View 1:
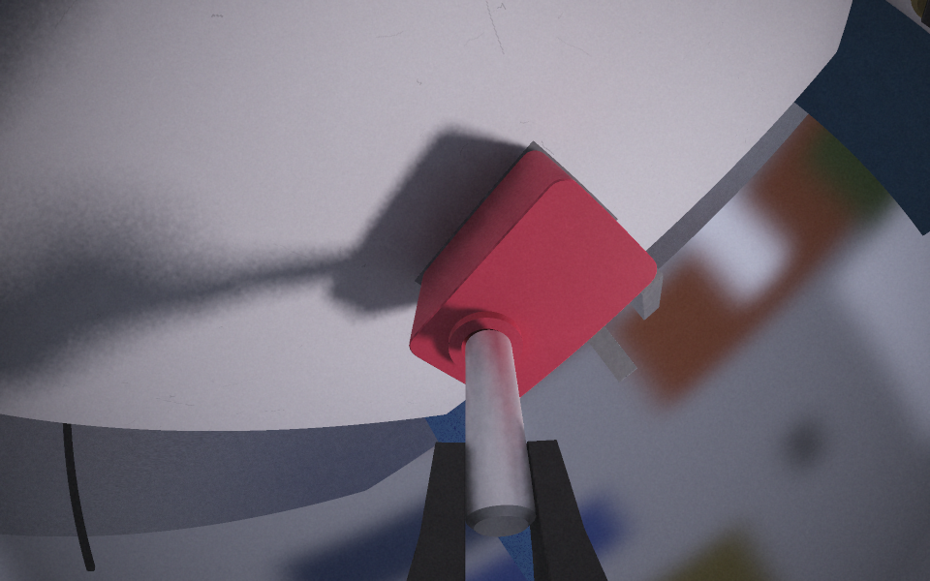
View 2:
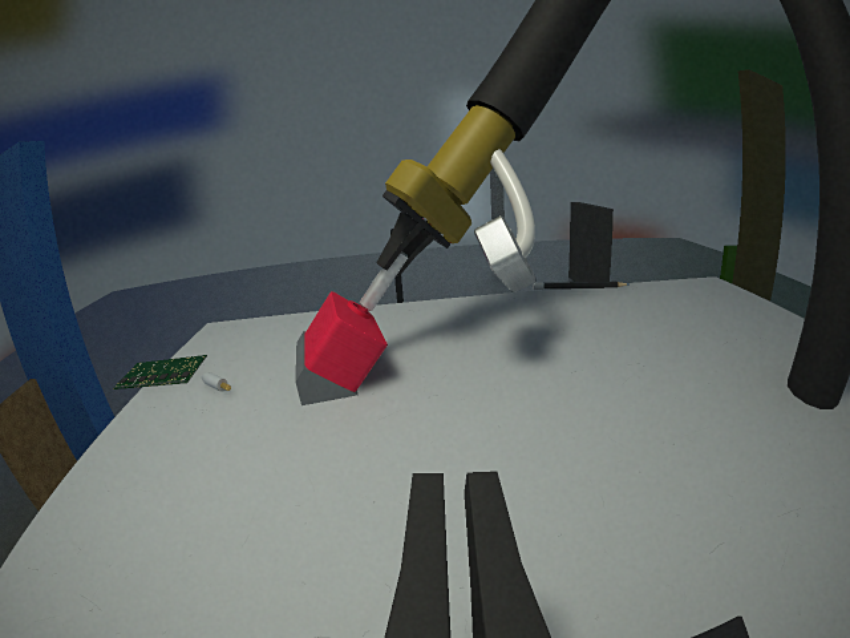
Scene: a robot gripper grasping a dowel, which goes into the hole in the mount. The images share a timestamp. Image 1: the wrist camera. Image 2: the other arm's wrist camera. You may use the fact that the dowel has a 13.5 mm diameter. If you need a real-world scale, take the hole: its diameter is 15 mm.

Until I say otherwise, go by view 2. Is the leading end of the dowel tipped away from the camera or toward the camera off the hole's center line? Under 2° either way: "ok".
ok
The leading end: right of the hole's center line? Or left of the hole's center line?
right
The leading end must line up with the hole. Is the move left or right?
left
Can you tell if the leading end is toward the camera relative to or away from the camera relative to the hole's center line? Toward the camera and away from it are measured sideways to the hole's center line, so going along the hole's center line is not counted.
toward
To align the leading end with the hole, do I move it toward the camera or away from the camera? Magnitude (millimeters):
away, 2.5 mm
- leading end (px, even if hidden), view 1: x=488, y=345
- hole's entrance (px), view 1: x=485, y=348
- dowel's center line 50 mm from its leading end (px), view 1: x=499, y=499
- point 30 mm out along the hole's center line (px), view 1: x=490, y=424
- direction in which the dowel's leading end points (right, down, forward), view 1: [0.00, -0.51, 0.86]
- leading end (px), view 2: x=365, y=307
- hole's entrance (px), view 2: x=360, y=308
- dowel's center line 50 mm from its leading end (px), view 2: x=398, y=258
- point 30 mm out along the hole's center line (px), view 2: x=380, y=279
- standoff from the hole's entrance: 3.1 mm
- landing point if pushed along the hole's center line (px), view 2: x=363, y=310
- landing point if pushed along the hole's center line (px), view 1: x=487, y=338
